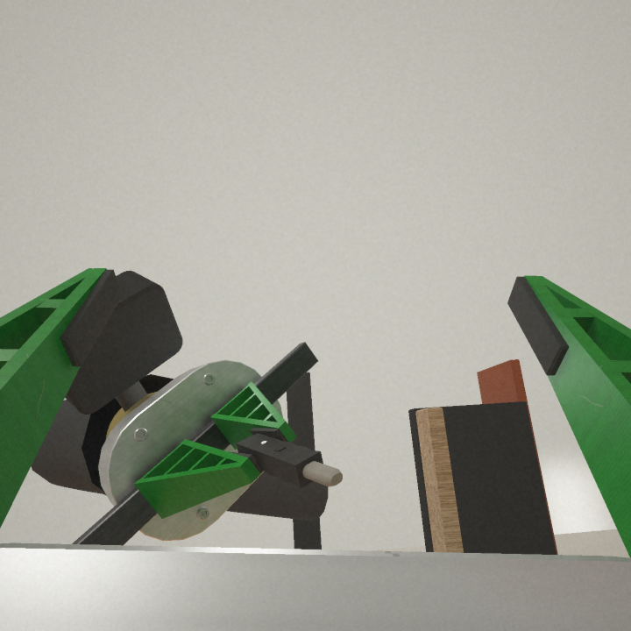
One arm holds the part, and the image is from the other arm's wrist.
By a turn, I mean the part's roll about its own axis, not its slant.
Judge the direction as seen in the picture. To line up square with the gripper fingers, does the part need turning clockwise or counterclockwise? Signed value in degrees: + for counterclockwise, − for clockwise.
20
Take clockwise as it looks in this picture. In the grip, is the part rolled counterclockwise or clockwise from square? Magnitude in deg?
20° clockwise
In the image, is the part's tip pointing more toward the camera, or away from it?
Toward
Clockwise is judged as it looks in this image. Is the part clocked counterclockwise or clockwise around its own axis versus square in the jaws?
Clockwise
